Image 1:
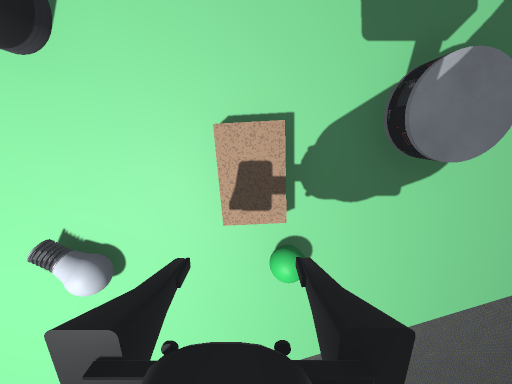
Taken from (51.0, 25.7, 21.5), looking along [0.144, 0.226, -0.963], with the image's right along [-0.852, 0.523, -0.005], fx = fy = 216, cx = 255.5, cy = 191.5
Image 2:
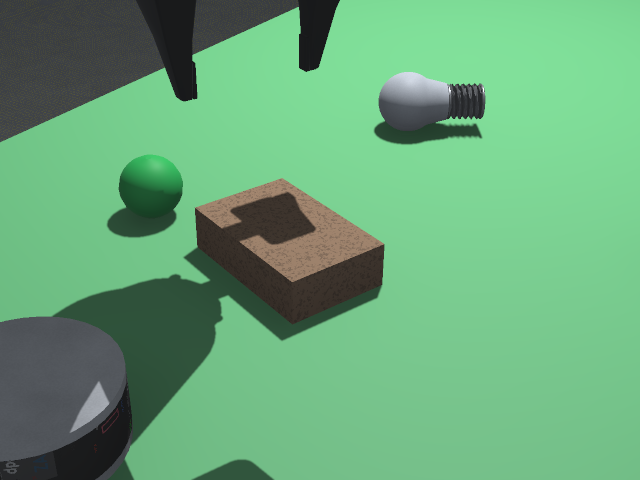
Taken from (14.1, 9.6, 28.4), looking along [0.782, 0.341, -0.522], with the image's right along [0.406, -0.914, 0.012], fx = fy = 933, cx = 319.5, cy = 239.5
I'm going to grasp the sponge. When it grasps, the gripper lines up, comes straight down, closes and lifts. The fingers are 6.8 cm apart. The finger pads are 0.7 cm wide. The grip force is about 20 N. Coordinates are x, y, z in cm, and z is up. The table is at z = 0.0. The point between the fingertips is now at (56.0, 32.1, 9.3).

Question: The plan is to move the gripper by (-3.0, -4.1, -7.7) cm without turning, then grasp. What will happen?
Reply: It's held firmly, and lifts cleanly.

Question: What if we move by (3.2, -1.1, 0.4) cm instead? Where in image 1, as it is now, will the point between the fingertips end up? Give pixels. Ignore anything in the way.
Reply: (191, 275)

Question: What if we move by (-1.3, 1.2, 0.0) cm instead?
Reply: (269, 266)
